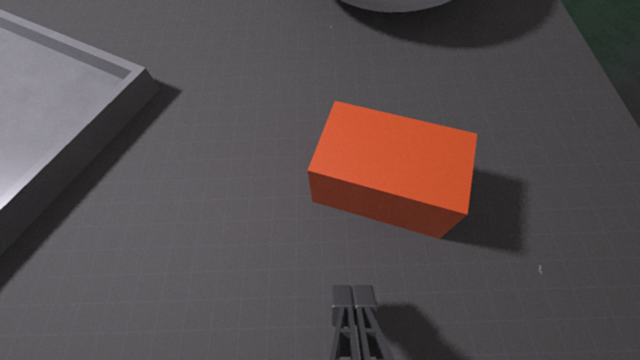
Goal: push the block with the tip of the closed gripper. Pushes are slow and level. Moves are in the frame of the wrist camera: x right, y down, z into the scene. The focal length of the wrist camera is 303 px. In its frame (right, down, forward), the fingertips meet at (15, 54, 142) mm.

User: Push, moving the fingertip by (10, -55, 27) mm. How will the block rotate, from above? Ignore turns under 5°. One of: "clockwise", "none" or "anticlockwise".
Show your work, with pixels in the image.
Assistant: The push goes from (351, 294) to (364, 178).
In the image, it goes mostly up.
The center of mass is at (387, 170).
The push's line passes left of the center of mass.
Pushing up, left of the center of mass, turns it clockwise.
Answer: clockwise
